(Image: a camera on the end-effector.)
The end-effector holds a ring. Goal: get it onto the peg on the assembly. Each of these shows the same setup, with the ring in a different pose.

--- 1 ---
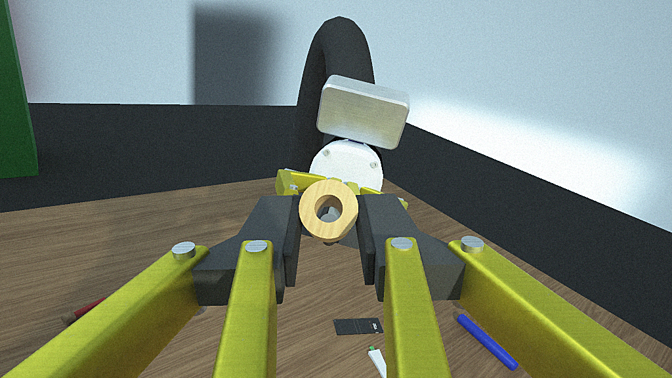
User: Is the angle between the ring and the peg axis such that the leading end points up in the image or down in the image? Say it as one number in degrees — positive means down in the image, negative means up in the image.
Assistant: 0.0
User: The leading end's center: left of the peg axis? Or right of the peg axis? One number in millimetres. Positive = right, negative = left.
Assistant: 0
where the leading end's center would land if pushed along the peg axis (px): [328, 223]
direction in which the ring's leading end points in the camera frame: [-0.02, 0.20, 0.98]

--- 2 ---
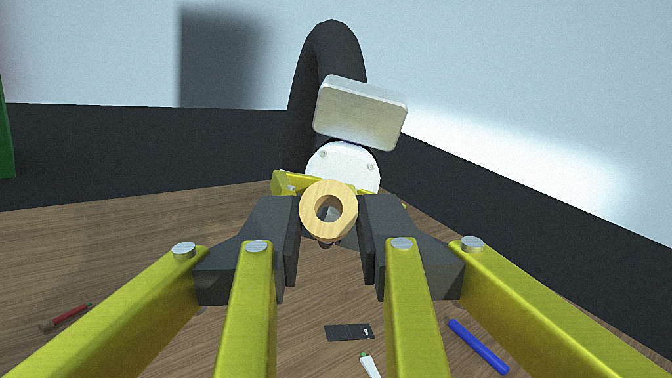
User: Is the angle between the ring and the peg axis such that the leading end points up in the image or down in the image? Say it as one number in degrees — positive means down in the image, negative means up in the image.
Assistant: -0.8
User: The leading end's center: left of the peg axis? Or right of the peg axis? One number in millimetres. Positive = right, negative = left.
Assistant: -2
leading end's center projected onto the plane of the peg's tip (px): [327, 221]
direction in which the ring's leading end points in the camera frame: [-0.02, 0.20, 0.98]

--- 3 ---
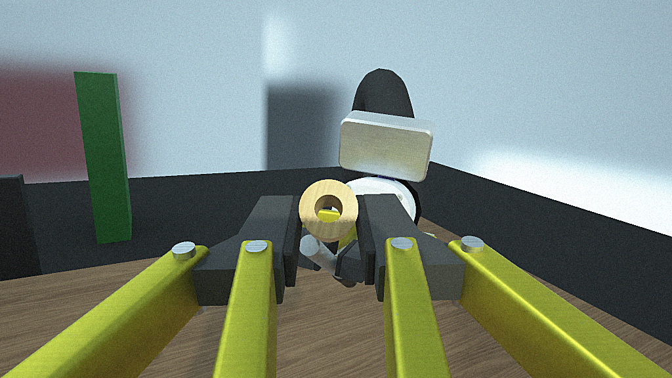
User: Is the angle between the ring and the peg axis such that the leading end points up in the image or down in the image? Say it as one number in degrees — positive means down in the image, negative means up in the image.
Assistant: -9.6
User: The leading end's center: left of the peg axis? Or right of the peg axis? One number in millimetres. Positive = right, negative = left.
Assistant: 7
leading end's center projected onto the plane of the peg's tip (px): [330, 220]
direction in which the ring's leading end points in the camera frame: [-0.02, 0.20, 0.98]

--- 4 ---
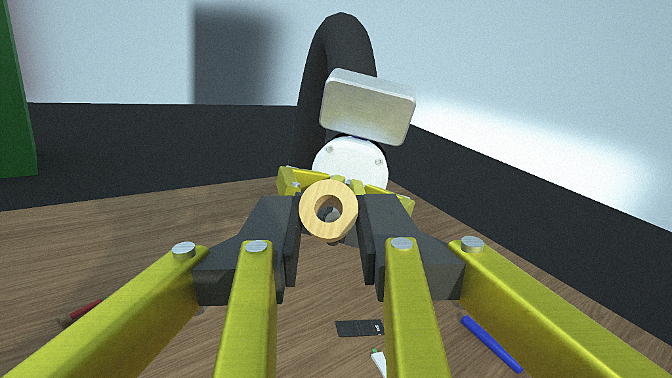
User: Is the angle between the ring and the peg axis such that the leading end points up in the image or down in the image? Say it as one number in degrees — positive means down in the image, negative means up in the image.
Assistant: 0.0
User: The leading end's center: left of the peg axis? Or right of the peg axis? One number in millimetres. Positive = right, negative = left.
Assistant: -2
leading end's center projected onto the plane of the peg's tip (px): [328, 220]
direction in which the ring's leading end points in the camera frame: [-0.02, 0.20, 0.98]

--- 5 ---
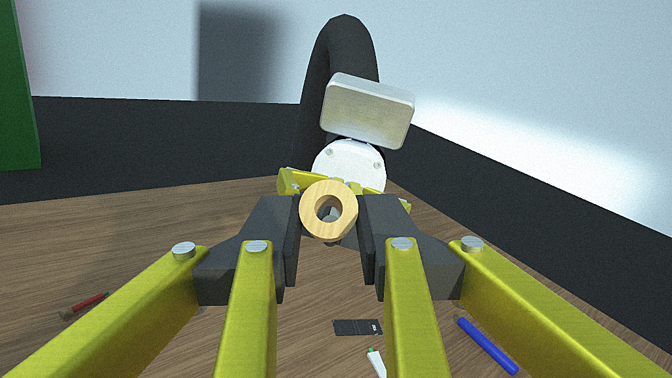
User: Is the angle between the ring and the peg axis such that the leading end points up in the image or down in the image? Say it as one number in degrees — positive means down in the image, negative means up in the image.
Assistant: 0.0
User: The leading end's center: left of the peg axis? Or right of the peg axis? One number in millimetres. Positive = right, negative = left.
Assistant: -1
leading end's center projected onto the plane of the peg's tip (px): [328, 221]
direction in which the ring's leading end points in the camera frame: [-0.02, 0.20, 0.98]

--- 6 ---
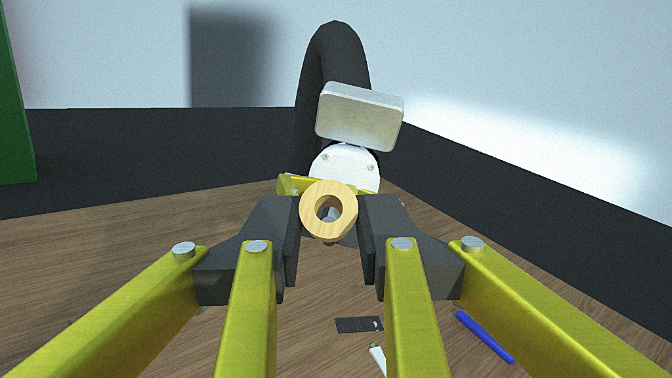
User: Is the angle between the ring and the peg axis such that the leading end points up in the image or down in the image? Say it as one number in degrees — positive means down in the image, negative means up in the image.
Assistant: 0.0
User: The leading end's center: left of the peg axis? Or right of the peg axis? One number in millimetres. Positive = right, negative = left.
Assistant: 0
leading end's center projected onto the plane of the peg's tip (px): [328, 225]
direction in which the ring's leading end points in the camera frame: [-0.02, 0.20, 0.98]
